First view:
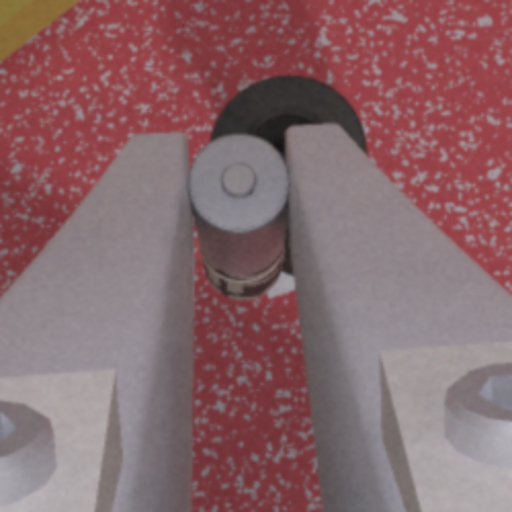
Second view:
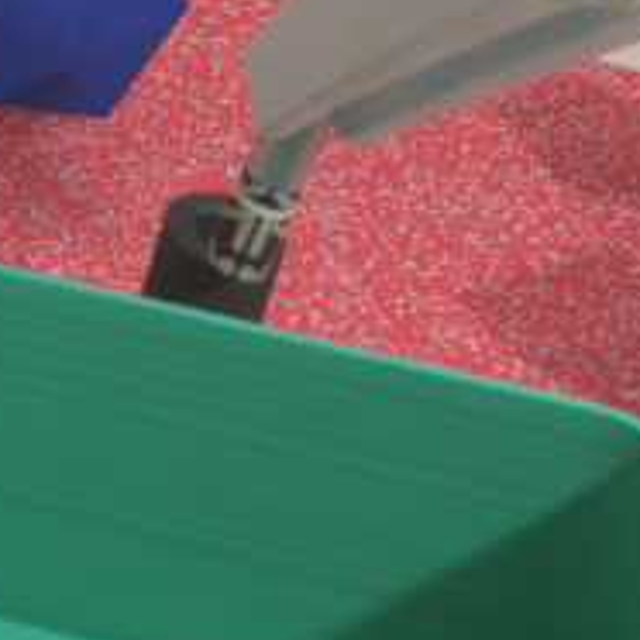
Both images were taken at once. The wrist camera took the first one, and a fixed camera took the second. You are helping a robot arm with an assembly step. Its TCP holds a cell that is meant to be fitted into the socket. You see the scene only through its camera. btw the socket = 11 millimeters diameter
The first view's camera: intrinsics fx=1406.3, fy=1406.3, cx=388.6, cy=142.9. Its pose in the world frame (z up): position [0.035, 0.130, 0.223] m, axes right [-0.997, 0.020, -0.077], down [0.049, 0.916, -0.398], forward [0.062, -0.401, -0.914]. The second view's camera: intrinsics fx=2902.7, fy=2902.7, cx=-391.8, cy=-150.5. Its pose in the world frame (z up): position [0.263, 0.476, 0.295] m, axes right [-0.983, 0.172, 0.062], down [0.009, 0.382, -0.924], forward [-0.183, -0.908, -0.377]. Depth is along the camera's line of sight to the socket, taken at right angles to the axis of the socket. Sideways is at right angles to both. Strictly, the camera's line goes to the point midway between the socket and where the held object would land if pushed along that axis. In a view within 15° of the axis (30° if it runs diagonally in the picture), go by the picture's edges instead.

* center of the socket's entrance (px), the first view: (287, 150)
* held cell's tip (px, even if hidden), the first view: (243, 261)
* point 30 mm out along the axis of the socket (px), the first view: (264, 88)
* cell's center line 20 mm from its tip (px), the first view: (241, 230)
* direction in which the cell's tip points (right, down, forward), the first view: [-0.09, 0.26, 0.96]
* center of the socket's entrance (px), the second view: (225, 228)
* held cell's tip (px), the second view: (235, 263)
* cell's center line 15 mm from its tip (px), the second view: (266, 193)
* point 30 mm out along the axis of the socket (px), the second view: (268, 92)
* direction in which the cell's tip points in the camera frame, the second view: [-0.24, 0.85, 0.47]
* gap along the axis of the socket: 5.7 mm
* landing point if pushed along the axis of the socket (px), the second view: (227, 288)
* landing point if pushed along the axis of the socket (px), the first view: (248, 268)
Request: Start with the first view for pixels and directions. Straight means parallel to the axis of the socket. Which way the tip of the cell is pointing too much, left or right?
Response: It points too much to the left.
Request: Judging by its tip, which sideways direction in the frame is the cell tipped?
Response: Left
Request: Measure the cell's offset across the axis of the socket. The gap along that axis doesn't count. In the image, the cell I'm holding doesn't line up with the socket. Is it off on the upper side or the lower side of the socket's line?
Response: lower
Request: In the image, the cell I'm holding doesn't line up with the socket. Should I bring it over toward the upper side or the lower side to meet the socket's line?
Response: upper
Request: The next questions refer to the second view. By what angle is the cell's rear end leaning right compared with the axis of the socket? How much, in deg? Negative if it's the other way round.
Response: 5.2
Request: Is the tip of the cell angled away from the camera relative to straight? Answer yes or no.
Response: no
